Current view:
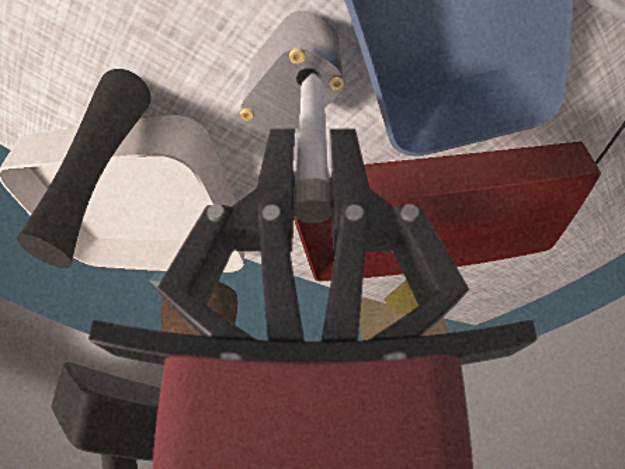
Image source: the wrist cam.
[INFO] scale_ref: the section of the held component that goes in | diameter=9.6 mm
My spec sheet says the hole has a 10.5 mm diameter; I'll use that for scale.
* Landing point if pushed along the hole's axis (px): [312, 75]
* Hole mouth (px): [308, 78]
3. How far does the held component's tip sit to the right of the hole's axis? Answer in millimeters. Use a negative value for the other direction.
1.9
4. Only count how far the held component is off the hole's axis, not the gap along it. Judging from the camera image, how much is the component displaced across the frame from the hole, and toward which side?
1.9 mm toward the right
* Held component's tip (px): [312, 76]
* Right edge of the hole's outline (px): [320, 78]
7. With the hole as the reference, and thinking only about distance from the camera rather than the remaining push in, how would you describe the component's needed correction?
Further from the camera
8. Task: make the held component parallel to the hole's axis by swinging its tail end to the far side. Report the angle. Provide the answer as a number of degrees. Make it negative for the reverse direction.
0
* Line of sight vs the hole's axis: 34°
